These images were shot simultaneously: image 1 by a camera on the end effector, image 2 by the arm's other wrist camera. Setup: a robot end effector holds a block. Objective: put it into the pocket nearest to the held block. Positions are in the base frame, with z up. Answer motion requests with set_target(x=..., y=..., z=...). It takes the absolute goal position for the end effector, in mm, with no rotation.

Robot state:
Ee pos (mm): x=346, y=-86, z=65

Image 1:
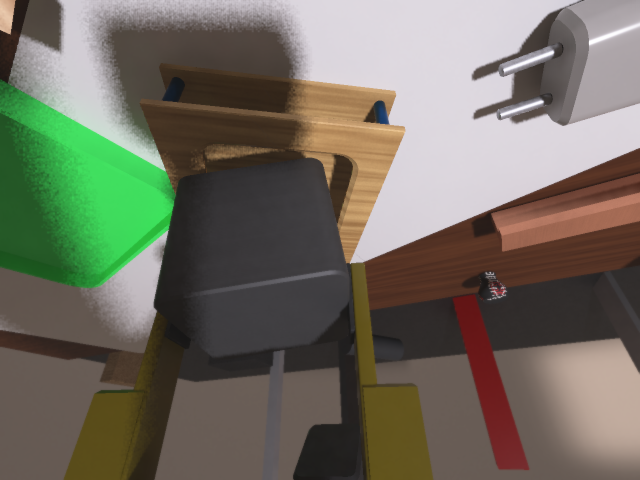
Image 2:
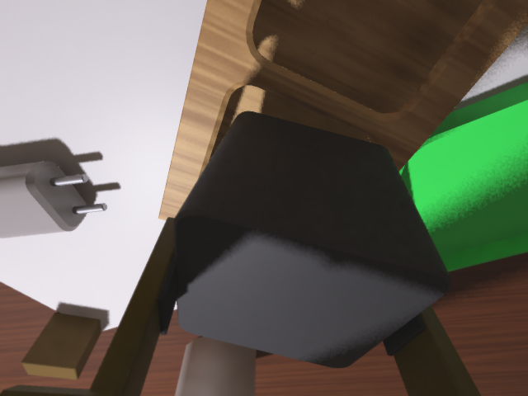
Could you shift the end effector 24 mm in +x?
set_target(x=370, y=-86, z=65)

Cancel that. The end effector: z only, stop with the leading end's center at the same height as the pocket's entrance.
set_target(x=346, y=-86, z=58)
